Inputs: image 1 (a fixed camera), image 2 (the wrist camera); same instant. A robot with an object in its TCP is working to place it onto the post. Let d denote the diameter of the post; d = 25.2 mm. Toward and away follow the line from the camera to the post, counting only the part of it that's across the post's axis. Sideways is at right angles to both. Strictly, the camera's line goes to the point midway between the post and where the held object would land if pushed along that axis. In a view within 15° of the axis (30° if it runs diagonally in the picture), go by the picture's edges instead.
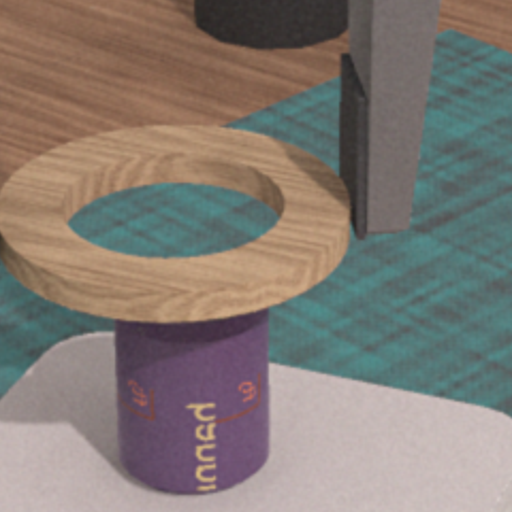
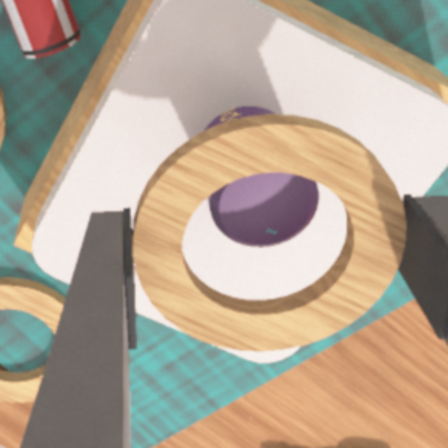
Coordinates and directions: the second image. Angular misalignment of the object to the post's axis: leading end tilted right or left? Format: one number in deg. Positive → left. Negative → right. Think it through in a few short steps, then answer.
Leading end at (262, 233)
10 mm back along its center line: (271, 259)
If it were straight, that would be at (271, 259)
The difference has a component of 0.0 px left
At about 5.0 px/mm, that's 0.0 / 5.0 = 0.0 mm
Its tail end leans asin(0.0 / 10) = 0° that way
Answer: 0
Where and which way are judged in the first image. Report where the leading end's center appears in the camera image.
(173, 234)
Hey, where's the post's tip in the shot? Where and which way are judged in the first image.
(190, 293)
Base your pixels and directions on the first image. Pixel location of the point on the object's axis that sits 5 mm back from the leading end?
(173, 206)
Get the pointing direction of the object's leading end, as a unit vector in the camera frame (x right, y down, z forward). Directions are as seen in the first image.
[-0.02, 0.89, 0.45]
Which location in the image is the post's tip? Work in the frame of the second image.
(265, 206)
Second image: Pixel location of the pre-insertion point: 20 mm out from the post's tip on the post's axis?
(282, 255)
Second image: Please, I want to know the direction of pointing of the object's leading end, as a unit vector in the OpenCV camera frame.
[0.05, -0.45, 0.89]
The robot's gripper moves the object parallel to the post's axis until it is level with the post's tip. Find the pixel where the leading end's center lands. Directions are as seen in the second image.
(254, 207)
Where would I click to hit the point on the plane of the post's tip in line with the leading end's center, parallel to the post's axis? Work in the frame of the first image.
(175, 295)
